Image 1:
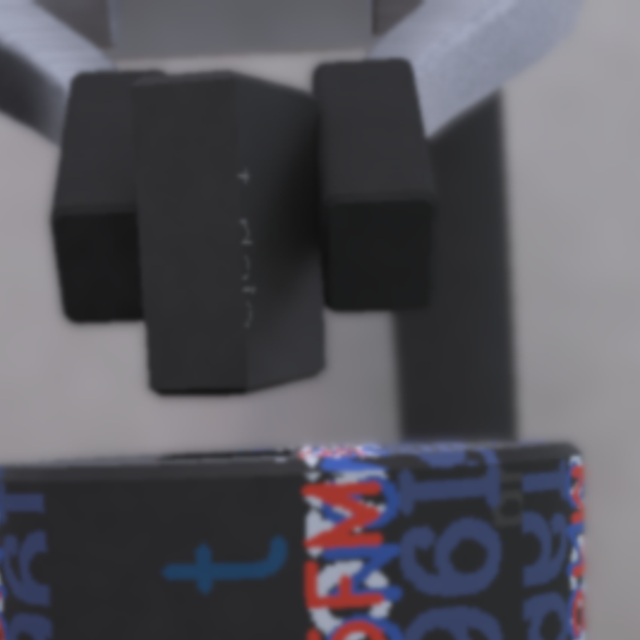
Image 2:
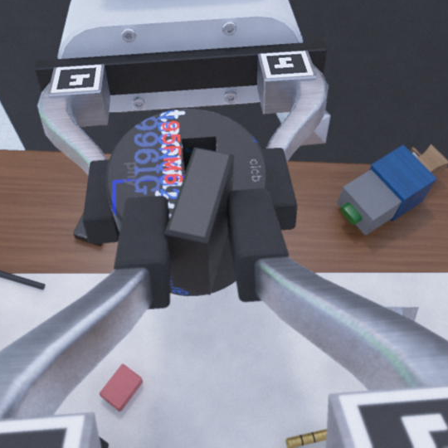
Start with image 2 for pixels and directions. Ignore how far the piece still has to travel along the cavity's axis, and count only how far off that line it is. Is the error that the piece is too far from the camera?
No
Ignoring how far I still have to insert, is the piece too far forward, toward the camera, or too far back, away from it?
It's too far forward.
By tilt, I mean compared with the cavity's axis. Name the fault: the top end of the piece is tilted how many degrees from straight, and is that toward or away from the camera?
5 degrees away from the camera
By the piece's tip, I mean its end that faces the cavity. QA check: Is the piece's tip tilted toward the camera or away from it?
The tip is tilted 5° toward the camera.
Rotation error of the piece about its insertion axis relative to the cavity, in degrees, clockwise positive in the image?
+18
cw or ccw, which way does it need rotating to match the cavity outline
ccw
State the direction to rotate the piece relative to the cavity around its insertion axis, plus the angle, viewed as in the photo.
counterclockwise, 18°
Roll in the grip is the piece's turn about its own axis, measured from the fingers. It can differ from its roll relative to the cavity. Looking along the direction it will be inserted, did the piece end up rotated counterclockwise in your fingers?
No
